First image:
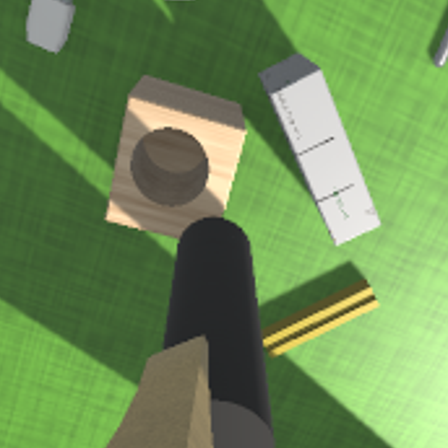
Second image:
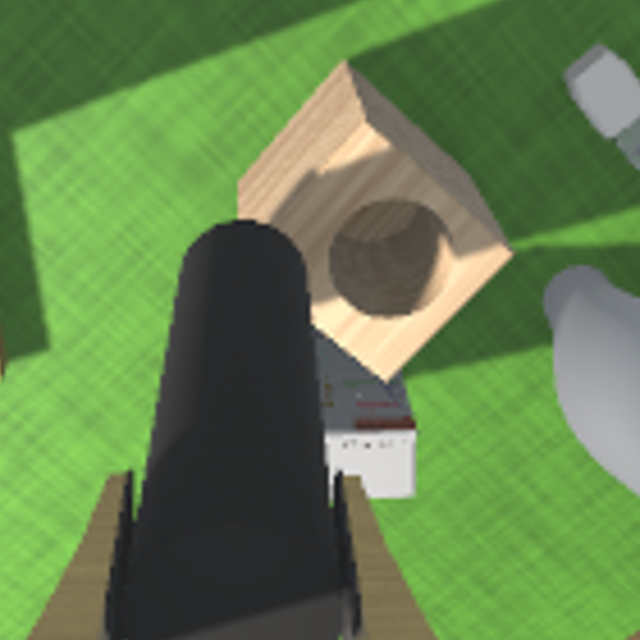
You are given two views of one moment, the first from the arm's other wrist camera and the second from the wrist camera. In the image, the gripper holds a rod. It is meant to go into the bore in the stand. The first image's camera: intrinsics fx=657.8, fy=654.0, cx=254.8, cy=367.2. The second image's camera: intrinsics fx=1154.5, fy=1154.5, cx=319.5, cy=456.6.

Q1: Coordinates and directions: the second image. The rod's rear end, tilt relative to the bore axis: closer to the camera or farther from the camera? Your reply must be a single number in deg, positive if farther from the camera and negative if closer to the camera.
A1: -1.2
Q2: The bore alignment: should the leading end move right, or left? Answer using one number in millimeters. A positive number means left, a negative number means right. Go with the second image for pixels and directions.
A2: -34.5
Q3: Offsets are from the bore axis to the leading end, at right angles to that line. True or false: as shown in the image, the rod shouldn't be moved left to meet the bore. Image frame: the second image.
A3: True
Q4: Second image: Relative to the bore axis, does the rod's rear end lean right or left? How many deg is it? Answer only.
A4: 0.6 degrees left
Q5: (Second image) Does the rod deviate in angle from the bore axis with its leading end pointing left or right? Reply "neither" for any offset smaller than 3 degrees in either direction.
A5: neither
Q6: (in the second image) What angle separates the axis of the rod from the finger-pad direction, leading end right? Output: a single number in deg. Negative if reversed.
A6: 0.8
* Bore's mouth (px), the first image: [170, 168]
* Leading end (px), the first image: [214, 252]
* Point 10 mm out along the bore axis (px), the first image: [168, 174]
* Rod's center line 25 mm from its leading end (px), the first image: [214, 278]
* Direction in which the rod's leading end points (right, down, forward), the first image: [-0.05, -0.52, 0.85]
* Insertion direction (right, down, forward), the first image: [-0.06, -0.50, 0.86]
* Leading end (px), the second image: [243, 282]
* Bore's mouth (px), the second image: [391, 260]
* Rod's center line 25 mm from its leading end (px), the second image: [242, 324]
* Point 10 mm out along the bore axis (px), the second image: [396, 275]
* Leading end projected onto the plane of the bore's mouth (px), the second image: [243, 267]
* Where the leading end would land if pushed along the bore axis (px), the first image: [214, 245]
